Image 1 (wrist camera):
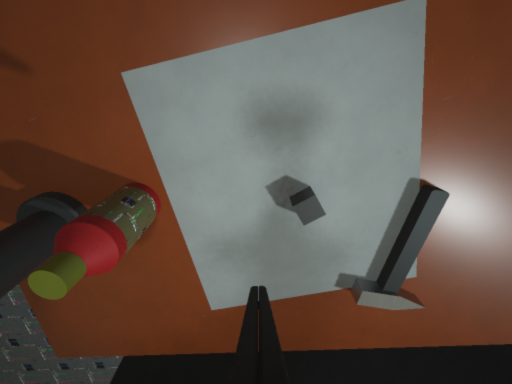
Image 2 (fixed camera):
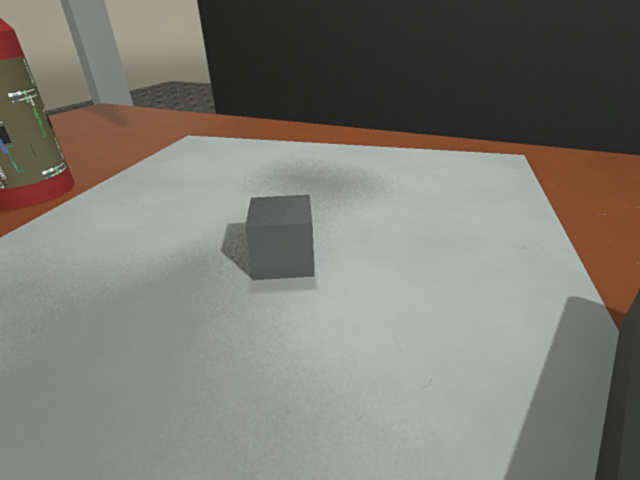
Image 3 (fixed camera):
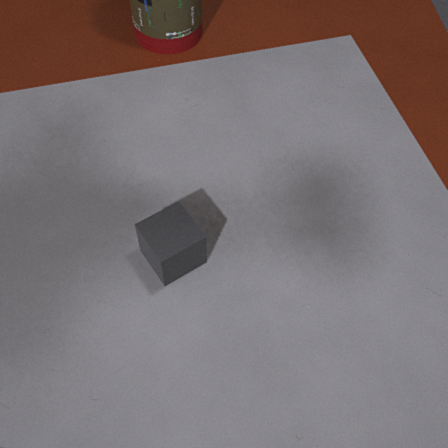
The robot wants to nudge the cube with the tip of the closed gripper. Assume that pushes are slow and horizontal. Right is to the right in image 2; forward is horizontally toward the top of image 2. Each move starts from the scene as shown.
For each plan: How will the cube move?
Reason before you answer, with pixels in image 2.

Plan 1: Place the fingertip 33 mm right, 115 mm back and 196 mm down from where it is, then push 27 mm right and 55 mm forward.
Center of mass: [282, 236]
Path: [261, 318] to [324, 244]
Looking along the push, its line passes 17 mm right of the center of mass.
Pushing on the right turns it counterclockwise.
Answer: It slides, and turns counterclockwise by about 50° (seen from above).

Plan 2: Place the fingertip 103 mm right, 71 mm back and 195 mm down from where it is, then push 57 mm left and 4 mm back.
Center of mass: [282, 236]
Path: [412, 254] to [299, 260]
Looking along the push, its line passes 11 mm left of the center of mass.
Pushing on the left turns it clockwise.
Answer: It slides, and turns clockwise by about 30° (seen from above).
